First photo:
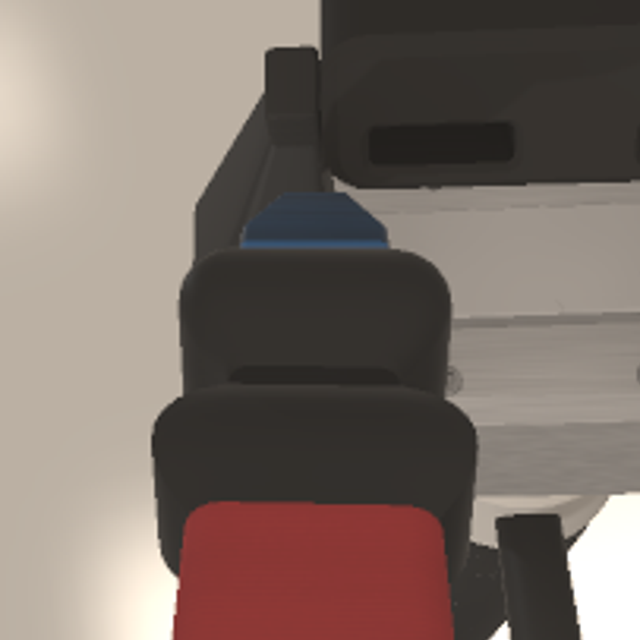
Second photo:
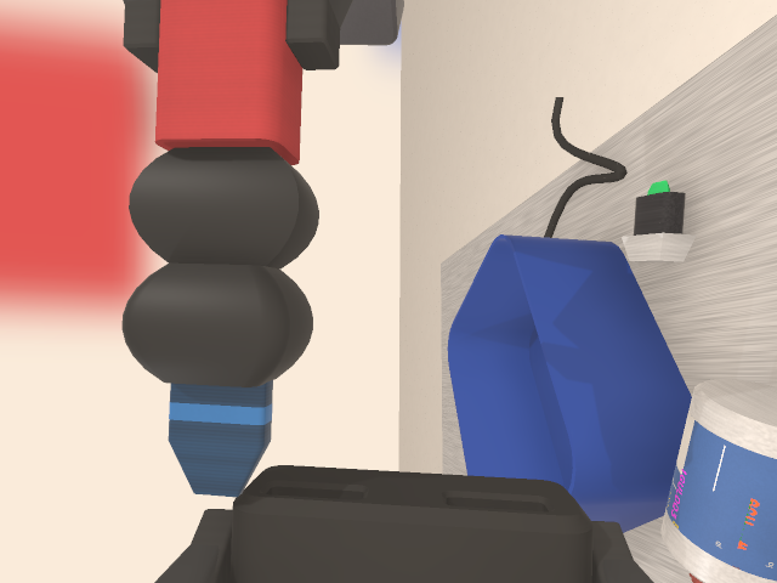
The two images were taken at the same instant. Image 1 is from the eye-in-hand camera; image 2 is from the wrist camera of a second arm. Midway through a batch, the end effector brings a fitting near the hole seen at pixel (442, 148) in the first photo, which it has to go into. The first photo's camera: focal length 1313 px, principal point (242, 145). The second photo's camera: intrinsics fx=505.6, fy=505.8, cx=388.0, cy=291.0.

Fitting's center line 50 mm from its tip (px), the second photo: (228, 223)
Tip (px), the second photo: (218, 493)
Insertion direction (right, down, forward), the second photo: [-0.03, 1.00, -0.02]
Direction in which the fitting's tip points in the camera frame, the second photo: [-0.03, 1.00, -0.02]

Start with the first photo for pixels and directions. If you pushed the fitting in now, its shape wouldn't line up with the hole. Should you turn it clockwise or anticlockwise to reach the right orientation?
Turn it anticlockwise.

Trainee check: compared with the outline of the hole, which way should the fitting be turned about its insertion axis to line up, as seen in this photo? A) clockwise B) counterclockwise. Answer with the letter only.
B
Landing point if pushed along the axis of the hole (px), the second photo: (217, 497)
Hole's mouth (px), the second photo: (315, 489)
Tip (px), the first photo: (315, 199)

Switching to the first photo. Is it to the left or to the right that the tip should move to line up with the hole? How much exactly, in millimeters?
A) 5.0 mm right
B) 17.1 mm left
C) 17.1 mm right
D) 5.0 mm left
C

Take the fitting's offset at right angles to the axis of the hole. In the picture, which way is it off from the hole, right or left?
left
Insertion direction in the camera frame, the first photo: [0.05, -0.50, 0.86]

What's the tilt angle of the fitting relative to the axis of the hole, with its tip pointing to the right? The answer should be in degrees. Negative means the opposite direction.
0
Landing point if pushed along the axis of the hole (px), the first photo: (315, 196)
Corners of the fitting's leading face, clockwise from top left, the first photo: (282, 191), (347, 192), (347, 208), (282, 207)
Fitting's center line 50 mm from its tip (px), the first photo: (313, 468)

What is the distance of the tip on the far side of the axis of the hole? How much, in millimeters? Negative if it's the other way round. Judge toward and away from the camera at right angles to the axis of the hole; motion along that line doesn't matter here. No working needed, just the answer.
6.0

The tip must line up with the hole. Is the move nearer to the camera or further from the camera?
Nearer
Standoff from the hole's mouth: 0.8 mm

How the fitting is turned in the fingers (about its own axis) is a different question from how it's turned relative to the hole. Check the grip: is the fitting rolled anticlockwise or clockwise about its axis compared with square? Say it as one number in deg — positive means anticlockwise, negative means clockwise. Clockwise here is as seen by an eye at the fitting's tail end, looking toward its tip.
0
